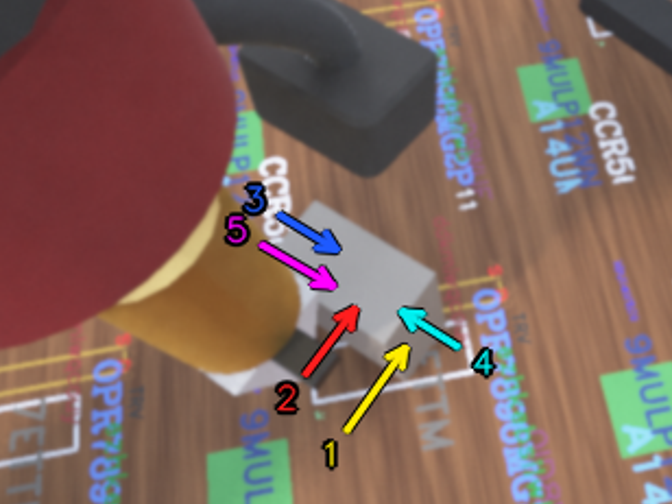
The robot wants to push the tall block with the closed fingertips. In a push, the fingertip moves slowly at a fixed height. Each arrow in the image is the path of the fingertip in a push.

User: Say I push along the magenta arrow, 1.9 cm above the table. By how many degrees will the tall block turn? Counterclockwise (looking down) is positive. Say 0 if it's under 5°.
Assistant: 0
